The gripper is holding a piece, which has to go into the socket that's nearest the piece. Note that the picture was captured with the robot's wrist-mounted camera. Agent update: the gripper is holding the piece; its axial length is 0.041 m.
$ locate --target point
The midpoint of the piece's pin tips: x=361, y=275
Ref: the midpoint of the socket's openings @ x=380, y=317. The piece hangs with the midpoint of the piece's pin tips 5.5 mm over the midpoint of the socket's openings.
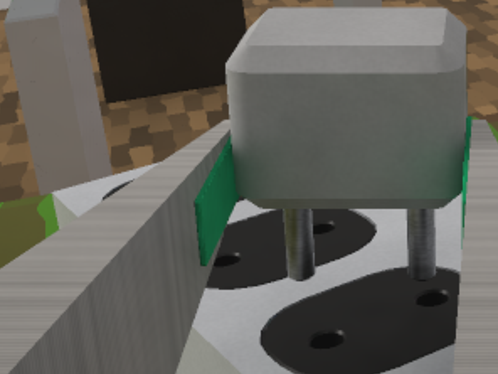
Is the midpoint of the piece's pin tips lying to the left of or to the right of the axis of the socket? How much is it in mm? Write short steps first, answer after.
Lower end at x=361, y=275, socket at x=380, y=317
Gap along the axis ≈ 5.5 mm
Pushed straight in, it lands at x=365, y=307
Its miss has a component of 13.6 px to the left
Scale that way ≈ 6.41 px/mm
Offset = 13.6 / 6.41 = 2.1 mm
=> 2.1 mm left

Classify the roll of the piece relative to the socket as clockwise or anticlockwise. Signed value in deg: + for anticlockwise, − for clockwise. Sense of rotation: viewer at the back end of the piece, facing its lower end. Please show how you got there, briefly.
Across its lower end, its midline runs from x=288, y=275 to x=435, y=275
Matched to the socket, that would run from x=295, y=297 to x=424, y=255
So it's rolled about 36° clockwise
=> -36

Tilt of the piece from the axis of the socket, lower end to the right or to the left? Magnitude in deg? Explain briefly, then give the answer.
Lower end at x=361, y=275
30 mm back along its center line: x=354, y=97
If it were straight, that would be at x=339, y=94
The difference has a component of 14.3 px to the right
At about 6.76 px/mm, that's 14.3 / 6.76 = 2.1 mm
Its back end leans asin(2.1 / 30) = 4° that way, so its lower end points to the left
=> 4° left

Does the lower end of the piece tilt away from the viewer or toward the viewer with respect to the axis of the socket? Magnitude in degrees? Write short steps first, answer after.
If it were straight, the piece would be seen about 64° from end-on
It's seen about 61° from end-on
Its back end leans 64 - 61 = 3° toward the viewer, so its lower end points away from the viewer
=> 3° away

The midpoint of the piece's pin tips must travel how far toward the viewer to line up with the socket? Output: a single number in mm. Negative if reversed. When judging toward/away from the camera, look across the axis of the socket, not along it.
4.2

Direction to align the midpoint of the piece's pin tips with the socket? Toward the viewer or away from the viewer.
toward

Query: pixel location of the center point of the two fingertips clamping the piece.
x=357, y=144

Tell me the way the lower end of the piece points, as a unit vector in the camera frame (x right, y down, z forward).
[0.00, 0.94, 0.35]

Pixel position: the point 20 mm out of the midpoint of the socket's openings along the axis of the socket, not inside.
x=366, y=199

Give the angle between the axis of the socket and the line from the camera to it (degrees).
62

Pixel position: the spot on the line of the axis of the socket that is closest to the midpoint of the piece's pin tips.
x=377, y=285
